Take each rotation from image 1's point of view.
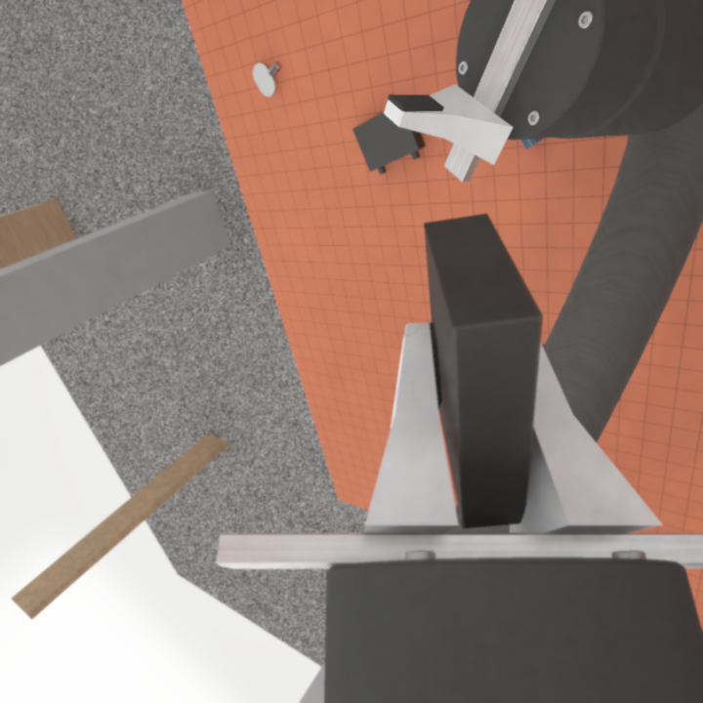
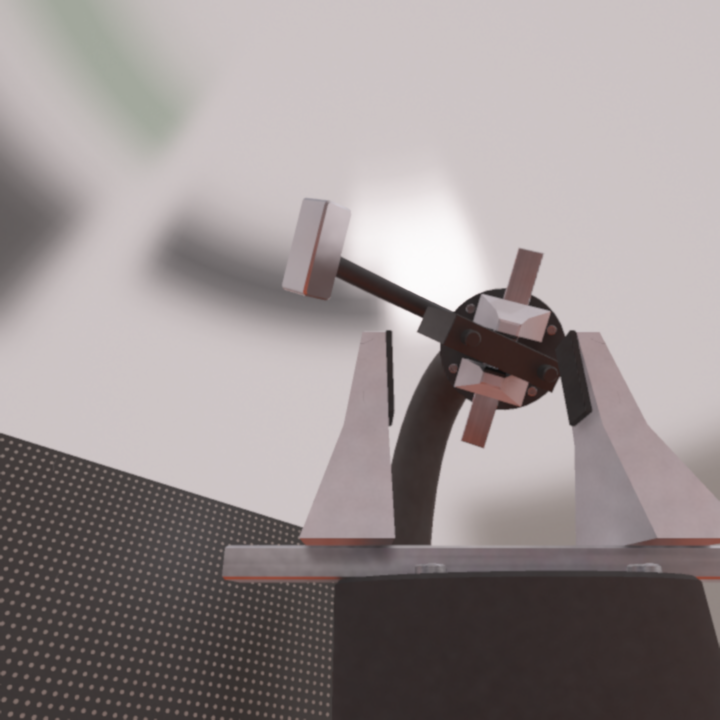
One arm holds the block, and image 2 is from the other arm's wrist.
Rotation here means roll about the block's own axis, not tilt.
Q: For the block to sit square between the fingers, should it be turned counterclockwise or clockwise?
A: Clockwise
